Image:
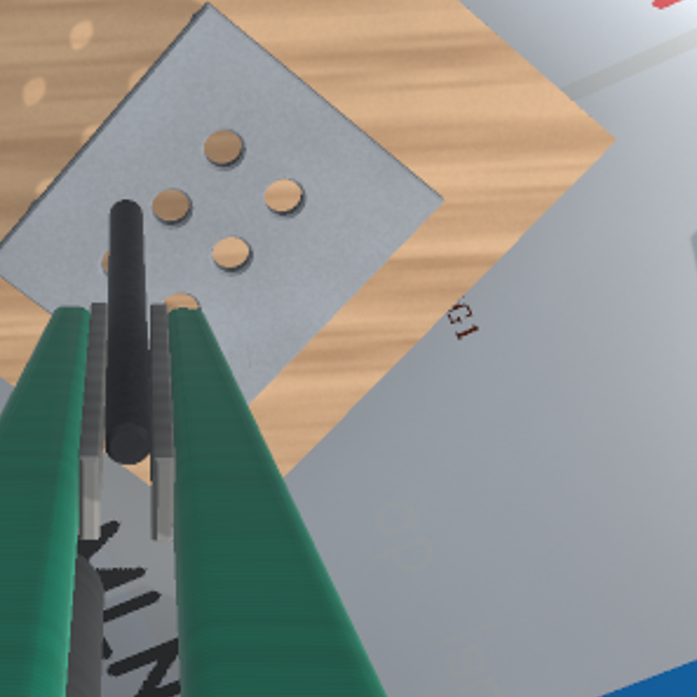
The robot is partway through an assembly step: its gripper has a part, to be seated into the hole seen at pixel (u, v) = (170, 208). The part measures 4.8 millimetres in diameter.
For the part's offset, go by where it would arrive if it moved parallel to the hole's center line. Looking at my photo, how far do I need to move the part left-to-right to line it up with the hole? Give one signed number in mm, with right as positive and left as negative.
+6.7 mm

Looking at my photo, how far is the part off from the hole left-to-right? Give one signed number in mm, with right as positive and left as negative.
-6.7 mm

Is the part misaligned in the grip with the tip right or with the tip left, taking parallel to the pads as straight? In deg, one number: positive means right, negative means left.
-0.7

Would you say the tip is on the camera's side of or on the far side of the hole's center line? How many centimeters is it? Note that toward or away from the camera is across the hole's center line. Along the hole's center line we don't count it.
camera's side, 0.30 cm

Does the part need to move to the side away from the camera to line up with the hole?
Yes

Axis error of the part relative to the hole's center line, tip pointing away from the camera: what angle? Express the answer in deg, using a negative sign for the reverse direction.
-0.7

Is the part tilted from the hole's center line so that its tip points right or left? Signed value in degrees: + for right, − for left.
-0.5

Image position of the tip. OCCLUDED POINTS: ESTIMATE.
(126, 213)

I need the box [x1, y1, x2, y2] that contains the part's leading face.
[113, 201, 138, 225]

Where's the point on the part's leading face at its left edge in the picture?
(113, 214)

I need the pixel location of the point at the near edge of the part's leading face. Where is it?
(125, 201)

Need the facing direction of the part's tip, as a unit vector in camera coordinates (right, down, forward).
[-0.01, -0.33, 0.94]

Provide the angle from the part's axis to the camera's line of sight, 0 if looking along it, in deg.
21.1°

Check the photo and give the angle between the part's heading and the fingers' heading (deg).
1.1°

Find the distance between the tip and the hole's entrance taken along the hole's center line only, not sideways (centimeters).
0.97 cm

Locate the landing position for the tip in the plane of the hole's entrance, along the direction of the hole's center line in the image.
(126, 191)
